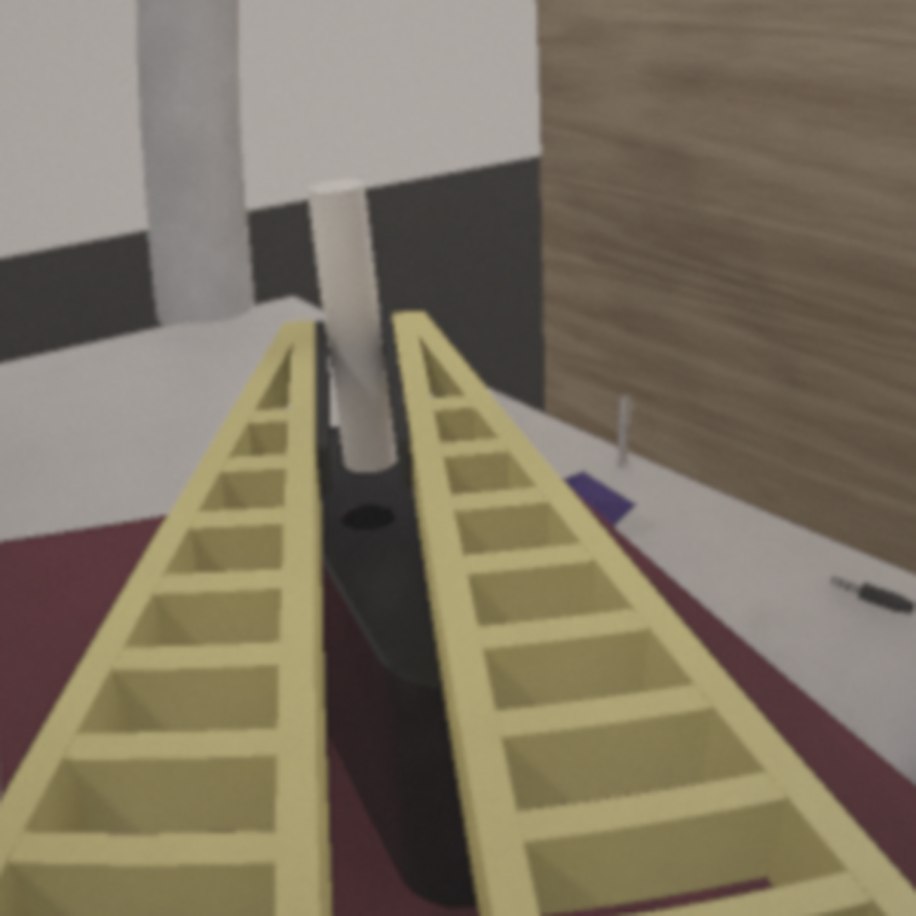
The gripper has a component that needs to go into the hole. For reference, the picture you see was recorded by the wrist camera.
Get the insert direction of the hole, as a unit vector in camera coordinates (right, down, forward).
[0.04, 0.97, 0.22]
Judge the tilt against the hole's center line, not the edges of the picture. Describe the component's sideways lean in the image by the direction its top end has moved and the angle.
Left, 3.0°
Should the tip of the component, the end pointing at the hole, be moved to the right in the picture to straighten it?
No
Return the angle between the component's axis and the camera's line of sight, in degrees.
64.2°
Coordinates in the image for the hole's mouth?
[367, 516]
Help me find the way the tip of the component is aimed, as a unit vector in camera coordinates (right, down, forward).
[0.10, 0.97, 0.22]
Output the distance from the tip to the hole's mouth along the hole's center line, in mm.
8.7 mm
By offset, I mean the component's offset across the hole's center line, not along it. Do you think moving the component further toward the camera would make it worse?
No
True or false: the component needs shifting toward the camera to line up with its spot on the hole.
True
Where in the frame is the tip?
[370, 460]
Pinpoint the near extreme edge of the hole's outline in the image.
[368, 529]
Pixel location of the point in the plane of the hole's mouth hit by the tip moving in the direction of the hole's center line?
[374, 509]
